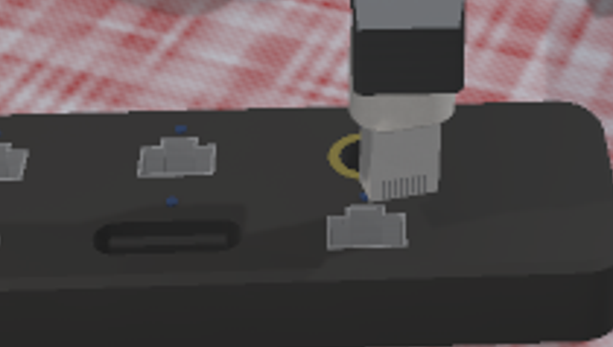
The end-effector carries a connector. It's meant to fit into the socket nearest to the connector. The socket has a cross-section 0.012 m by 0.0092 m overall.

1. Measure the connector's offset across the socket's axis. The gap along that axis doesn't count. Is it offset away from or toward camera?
Away
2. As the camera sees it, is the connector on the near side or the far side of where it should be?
the far side
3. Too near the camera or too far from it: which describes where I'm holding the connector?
Too far from it.
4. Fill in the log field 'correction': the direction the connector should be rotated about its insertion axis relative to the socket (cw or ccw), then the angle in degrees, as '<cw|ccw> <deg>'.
cw 14.8
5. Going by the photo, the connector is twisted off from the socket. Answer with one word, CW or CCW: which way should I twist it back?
CW
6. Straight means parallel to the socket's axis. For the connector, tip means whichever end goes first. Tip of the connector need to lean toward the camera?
No
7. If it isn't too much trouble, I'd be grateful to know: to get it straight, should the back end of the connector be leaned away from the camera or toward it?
Toward
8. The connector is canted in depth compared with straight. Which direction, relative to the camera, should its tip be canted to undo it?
Away from the camera
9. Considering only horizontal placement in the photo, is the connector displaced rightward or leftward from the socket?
It's displaced rightward.
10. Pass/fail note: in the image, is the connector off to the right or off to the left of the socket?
Off to the right
